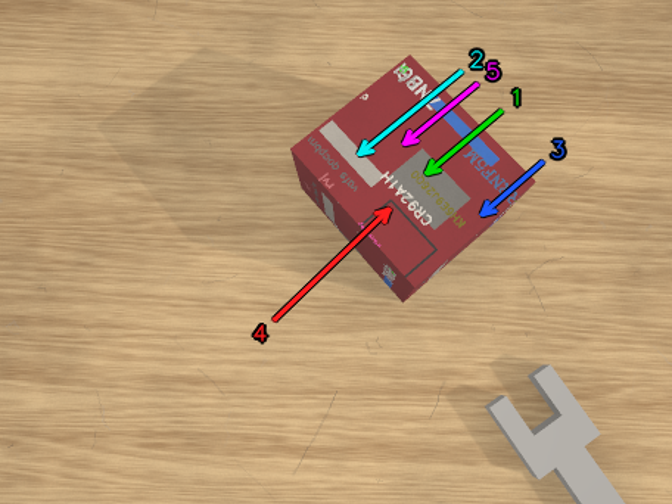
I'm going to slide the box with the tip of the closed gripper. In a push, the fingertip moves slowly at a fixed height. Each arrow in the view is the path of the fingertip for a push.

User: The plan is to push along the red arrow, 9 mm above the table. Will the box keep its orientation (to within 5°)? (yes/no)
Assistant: yes
